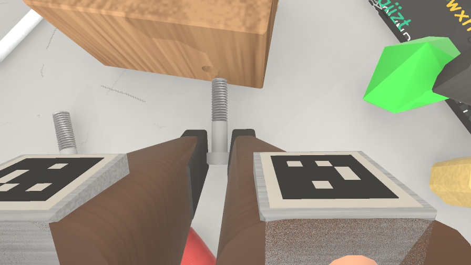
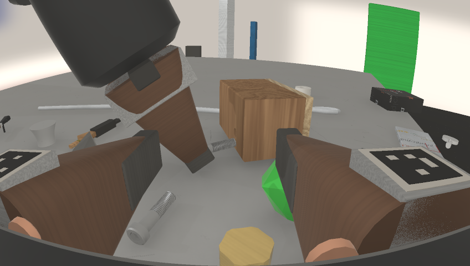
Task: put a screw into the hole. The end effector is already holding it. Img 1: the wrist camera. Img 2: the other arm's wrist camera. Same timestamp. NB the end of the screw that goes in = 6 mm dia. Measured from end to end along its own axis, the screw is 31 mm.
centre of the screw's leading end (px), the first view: [219, 80]
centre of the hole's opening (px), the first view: [210, 70]
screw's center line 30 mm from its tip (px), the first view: [219, 160]
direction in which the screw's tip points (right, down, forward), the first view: [-0.01, -0.99, 0.13]
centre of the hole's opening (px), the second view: [235, 132]
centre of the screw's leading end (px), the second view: [234, 142]
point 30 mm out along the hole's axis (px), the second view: [188, 136]
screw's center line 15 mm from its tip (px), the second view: [212, 147]
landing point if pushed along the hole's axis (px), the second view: [236, 142]
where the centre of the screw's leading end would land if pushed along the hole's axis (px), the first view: [220, 77]

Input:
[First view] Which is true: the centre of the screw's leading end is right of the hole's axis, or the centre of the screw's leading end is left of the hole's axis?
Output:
right

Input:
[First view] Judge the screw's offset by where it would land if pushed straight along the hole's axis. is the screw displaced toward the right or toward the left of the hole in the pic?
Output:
toward the right

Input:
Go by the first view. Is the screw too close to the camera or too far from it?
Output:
Too far

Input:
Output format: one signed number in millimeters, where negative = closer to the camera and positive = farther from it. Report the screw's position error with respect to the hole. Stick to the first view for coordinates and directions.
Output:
4

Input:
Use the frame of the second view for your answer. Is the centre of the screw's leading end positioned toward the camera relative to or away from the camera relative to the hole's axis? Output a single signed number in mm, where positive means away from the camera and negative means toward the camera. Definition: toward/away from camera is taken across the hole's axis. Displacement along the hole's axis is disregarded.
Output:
0
